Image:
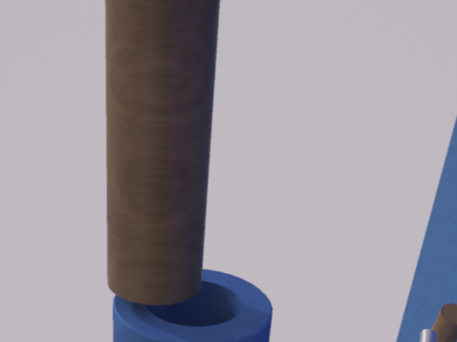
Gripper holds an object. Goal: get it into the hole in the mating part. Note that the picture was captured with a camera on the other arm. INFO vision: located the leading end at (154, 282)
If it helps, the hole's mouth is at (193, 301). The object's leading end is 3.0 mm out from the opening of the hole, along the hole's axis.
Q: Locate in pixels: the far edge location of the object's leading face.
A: (156, 261)

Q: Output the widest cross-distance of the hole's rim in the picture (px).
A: 97

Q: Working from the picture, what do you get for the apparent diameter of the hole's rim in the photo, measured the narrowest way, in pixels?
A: 46

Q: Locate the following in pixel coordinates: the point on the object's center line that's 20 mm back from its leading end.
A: (157, 177)

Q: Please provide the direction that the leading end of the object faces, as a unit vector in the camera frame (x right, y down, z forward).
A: [-0.08, 0.87, 0.49]

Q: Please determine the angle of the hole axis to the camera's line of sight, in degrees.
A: 61

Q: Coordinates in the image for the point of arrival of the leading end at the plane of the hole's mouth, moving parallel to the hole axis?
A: (154, 296)

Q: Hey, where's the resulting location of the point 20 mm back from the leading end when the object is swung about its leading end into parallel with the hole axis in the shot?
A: (157, 177)

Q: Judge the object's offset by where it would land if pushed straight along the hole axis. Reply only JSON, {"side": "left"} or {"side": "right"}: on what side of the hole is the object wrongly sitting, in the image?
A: {"side": "left"}

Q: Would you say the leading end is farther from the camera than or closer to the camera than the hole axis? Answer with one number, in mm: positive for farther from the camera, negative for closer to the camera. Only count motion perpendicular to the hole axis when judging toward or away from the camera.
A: 1

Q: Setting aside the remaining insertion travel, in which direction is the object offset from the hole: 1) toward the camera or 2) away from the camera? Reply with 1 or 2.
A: 2
